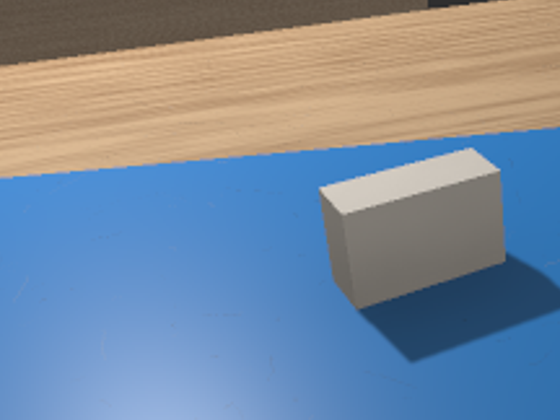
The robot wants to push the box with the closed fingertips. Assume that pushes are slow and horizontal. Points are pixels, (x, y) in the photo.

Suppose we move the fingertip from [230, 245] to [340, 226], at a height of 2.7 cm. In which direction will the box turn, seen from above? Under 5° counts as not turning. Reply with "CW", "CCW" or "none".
none

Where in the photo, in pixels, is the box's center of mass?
[415, 226]

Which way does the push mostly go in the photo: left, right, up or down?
right
